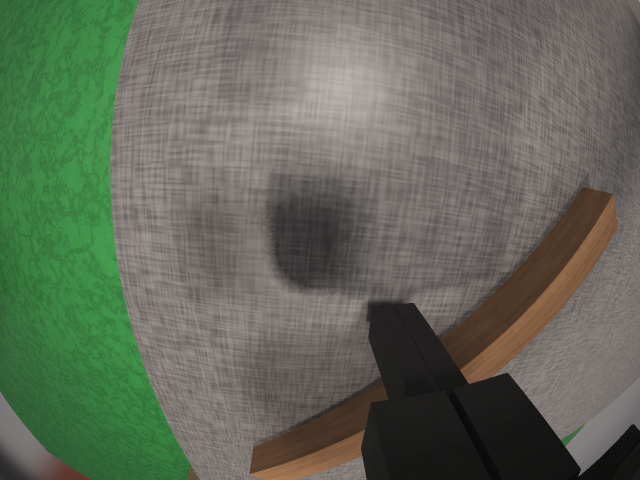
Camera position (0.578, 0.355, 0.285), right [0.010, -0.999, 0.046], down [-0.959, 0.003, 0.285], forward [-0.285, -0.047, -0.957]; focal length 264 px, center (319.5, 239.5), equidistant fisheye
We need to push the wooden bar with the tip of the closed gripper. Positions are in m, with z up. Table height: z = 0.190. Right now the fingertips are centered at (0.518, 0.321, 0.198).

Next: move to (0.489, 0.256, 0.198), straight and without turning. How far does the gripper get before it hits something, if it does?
About 0.028 m
